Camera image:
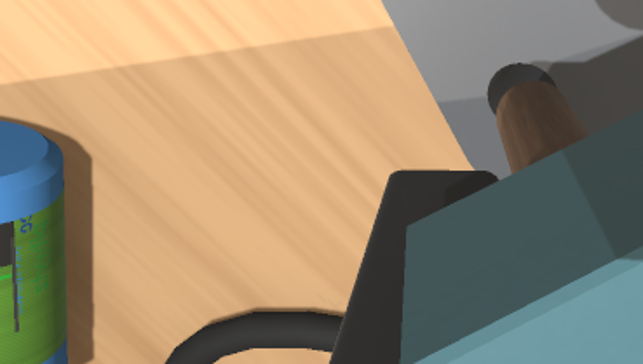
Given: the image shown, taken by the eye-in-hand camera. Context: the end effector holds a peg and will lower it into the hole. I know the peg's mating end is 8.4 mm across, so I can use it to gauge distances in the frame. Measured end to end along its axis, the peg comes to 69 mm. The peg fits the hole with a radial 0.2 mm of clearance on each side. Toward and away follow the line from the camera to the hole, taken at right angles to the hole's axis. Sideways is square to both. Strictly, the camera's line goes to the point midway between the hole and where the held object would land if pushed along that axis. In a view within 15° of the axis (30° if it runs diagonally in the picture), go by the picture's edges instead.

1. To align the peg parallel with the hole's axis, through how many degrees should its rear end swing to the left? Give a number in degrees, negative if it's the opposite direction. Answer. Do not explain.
11

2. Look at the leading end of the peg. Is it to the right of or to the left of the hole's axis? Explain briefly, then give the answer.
Tip at [533, 116], hole at [523, 97]
Gap along the axis ≈ 5.4 mm
Pushed straight in, it lands at [543, 99]
Its miss has a component of 17.9 px to the right
Scale that way ≈ 8.49 px/mm
Offset = 17.9 / 8.49 = 2.1 mm
Final answer: Right

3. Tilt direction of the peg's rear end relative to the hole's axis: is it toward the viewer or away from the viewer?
Toward
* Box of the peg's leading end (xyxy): [496, 80, 570, 152]
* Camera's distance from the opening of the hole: 11.7 cm
